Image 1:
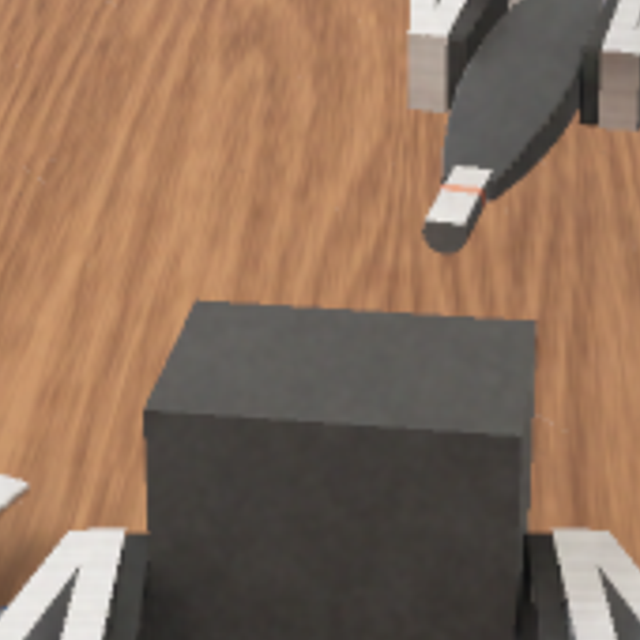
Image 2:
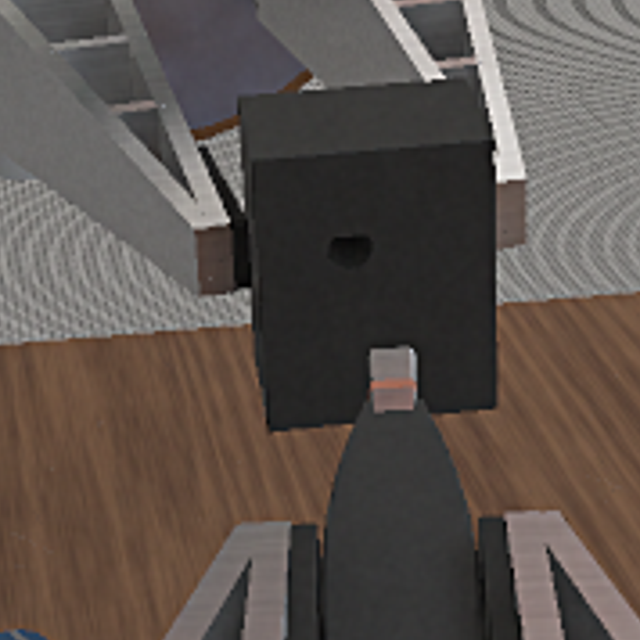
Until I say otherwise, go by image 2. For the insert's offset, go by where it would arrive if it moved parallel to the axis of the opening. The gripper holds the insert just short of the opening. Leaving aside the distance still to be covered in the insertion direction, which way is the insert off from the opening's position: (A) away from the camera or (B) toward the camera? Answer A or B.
B
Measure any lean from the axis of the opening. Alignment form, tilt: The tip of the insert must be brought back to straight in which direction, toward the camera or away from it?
The tip must be brought back 4° toward the camera.
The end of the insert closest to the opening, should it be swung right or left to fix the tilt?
It should be swung left.
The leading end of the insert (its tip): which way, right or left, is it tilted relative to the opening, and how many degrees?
Right, 7°
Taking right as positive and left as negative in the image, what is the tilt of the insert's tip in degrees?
7°
